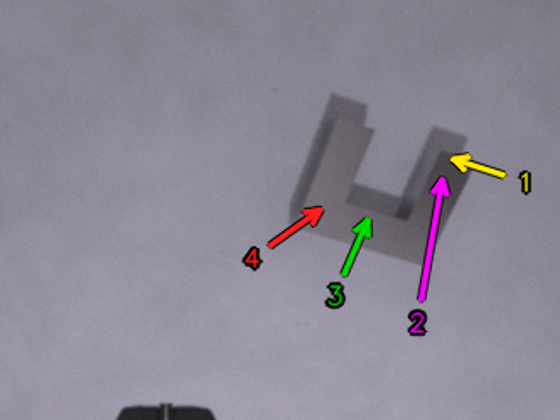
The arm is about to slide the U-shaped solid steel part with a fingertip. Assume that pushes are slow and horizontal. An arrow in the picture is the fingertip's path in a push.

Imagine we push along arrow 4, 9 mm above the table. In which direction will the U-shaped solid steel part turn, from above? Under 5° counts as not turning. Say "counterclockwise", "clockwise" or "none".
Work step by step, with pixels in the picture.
The push goes from [270, 245] to [320, 210].
In the picture, it goes mostly right.
The center of mass is at [374, 202].
The push's line passes above the center of mass.
Pushing right, above the center of mass, turns it clockwise.
Answer: clockwise
